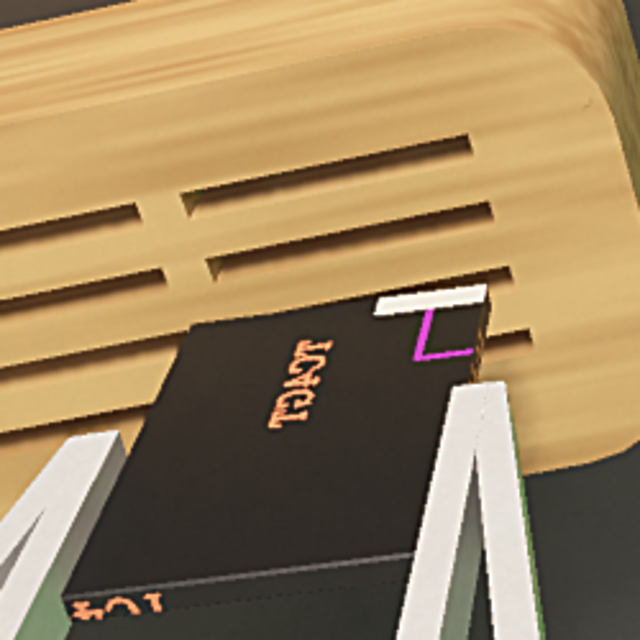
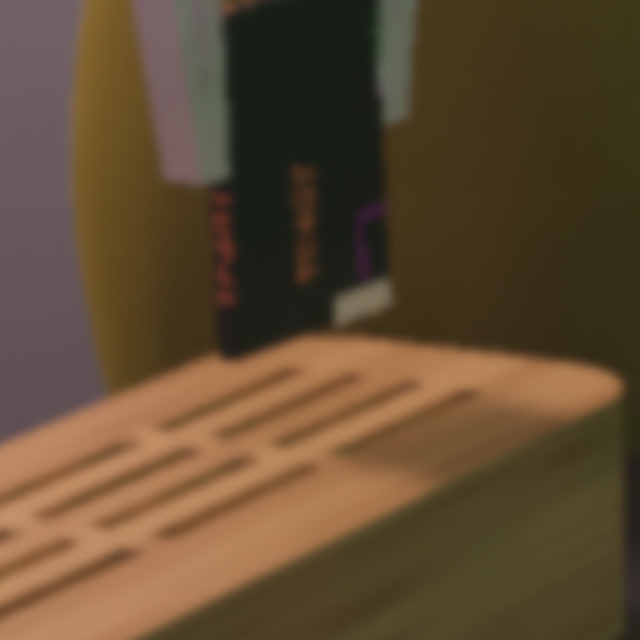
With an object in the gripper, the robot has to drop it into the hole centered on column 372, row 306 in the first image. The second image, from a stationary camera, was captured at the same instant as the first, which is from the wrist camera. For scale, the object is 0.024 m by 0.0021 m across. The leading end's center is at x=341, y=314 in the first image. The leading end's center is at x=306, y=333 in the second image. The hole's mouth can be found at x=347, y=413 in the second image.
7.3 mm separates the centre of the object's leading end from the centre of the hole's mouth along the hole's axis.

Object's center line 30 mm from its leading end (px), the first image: x=255, y=567
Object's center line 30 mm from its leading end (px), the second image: x=291, y=12
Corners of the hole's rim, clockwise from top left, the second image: x=263, y=444, x=403, y=380, x=427, y=383, x=287, y=448
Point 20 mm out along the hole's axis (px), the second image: x=340, y=202
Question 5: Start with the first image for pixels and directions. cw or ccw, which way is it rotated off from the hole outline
cw
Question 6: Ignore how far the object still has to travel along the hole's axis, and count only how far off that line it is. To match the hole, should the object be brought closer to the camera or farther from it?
Farther
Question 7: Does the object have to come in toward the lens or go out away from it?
out
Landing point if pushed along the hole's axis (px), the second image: x=308, y=408
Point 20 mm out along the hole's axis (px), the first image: x=329, y=454
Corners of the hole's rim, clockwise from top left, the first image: x=229, y=321, x=509, y=265, x=517, y=291, x=239, y=346
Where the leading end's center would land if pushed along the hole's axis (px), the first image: x=357, y=265
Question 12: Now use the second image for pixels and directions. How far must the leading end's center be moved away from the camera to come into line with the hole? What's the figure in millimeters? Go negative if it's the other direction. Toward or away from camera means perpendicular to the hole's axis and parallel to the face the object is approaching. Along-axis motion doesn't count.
-2.1
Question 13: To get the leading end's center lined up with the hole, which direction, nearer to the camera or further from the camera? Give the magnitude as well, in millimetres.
Nearer, 2.1 mm
